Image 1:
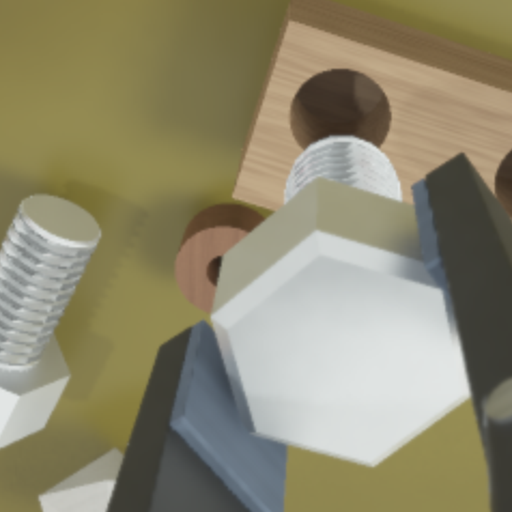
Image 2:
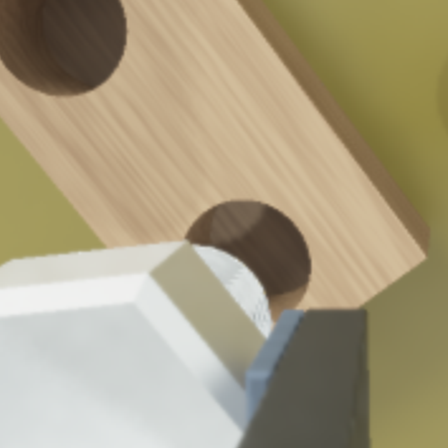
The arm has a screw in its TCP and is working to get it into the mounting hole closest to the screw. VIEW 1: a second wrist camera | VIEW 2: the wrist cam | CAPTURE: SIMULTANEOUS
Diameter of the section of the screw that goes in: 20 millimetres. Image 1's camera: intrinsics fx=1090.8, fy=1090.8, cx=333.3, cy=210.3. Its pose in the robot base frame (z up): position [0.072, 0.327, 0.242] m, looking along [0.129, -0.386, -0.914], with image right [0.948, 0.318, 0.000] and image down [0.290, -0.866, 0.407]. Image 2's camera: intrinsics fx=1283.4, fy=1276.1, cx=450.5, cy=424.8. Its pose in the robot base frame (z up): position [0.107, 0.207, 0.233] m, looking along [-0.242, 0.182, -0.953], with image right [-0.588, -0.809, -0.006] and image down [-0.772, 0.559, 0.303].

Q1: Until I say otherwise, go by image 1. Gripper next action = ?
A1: It's lined up and straight, so slide it straight in.
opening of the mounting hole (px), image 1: [340, 117]
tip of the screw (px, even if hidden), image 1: [342, 187]
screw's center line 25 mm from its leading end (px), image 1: [343, 249]
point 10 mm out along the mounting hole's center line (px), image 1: [340, 134]
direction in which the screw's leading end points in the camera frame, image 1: [0.00, -0.41, 0.91]
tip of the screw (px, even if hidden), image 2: [198, 316]
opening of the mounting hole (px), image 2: [245, 265]
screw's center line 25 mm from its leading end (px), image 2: [156, 364]
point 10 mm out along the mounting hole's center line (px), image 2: [235, 276]
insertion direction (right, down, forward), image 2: [0.01, -0.30, 0.95]
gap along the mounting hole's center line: 37.4 mm
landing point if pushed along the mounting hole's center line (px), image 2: [243, 265]
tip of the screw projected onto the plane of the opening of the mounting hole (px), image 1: [341, 117]
